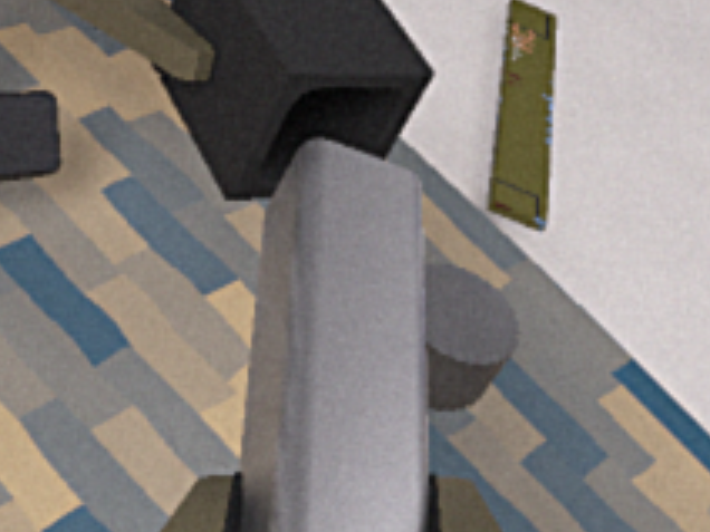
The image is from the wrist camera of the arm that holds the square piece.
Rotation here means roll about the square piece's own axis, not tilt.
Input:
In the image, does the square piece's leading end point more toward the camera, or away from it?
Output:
Away
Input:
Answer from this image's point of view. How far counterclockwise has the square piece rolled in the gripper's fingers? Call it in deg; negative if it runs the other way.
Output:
-25
